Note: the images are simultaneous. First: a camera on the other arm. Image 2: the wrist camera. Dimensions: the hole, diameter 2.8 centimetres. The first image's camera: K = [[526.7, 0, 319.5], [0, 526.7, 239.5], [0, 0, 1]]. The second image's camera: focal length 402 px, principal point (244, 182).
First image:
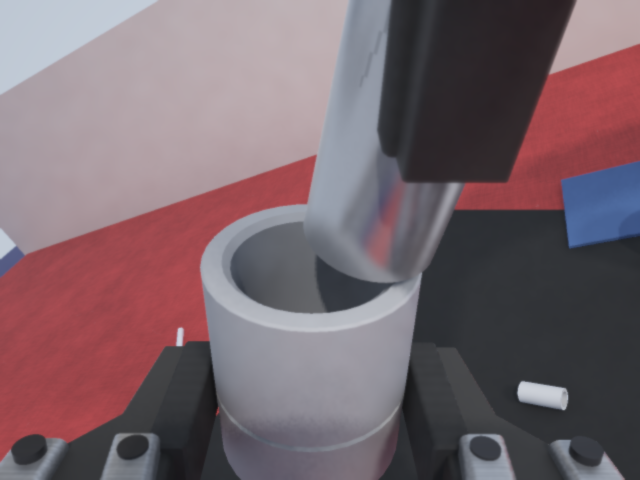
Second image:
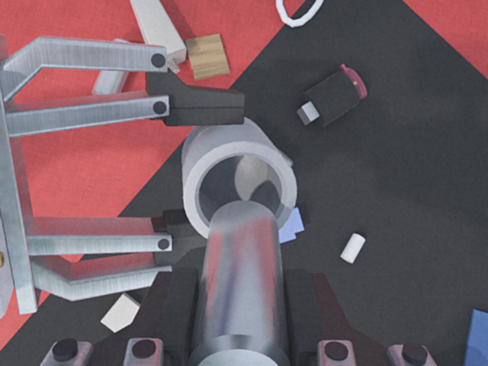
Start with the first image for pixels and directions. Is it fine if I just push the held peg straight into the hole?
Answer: No. Swing the held peg's back end 10 degrees left and 9 degrees to the far side, pivoting on its tip. Shift the held peg 9.3 mm left. Then slide it straight in.
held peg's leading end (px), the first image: (366, 242)
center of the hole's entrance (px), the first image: (311, 255)
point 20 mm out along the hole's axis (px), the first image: (312, 145)
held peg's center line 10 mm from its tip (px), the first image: (381, 196)
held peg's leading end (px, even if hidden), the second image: (244, 225)
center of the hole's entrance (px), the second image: (241, 197)
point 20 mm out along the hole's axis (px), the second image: (252, 225)
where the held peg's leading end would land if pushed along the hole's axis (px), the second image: (243, 222)
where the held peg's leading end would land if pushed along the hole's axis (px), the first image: (365, 253)
